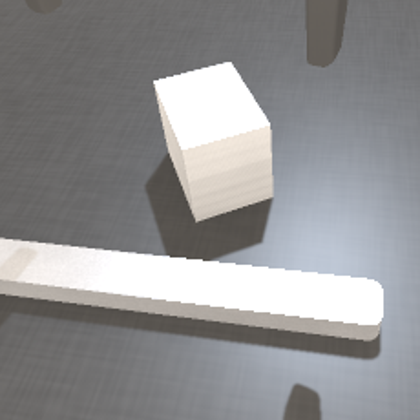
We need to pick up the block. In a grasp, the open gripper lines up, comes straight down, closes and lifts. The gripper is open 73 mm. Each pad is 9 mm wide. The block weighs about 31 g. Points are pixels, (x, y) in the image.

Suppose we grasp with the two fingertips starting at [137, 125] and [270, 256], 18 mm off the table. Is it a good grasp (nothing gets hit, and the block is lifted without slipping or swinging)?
No.
